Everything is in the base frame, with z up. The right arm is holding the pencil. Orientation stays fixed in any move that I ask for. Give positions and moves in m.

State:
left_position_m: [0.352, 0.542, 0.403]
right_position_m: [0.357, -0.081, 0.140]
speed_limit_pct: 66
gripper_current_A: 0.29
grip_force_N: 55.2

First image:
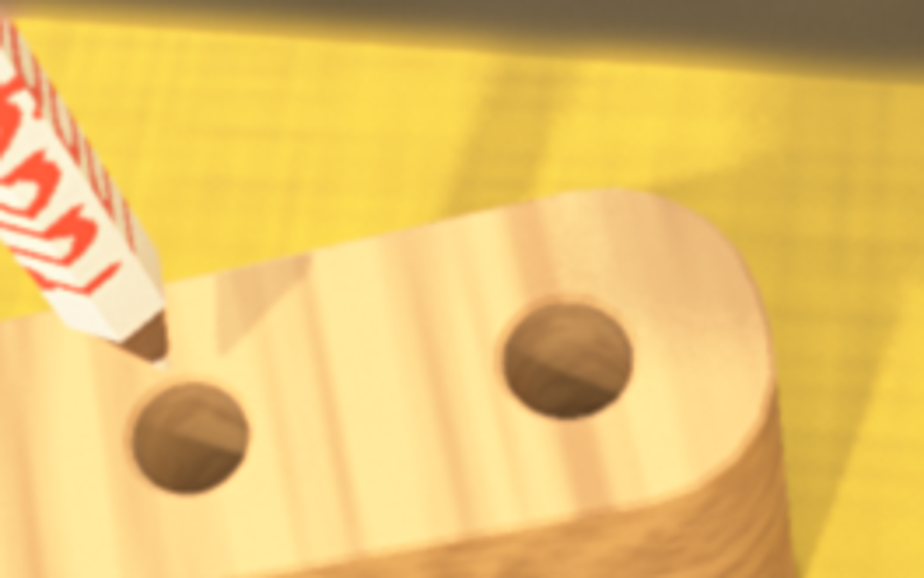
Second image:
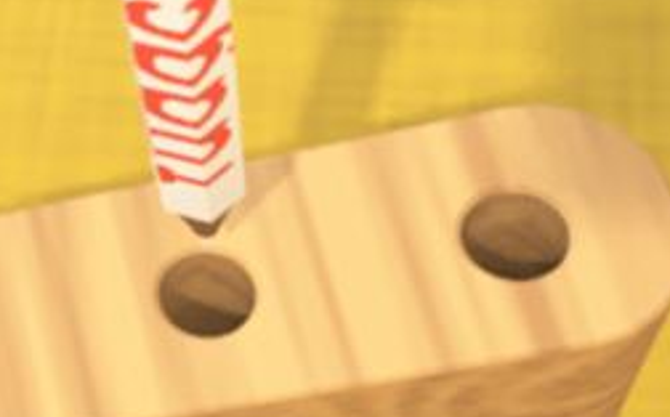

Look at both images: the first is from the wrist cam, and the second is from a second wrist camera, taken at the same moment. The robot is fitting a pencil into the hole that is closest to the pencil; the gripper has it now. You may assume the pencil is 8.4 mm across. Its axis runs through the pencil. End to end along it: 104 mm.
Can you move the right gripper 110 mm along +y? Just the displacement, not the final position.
[0.000, 0.110, 0.000]
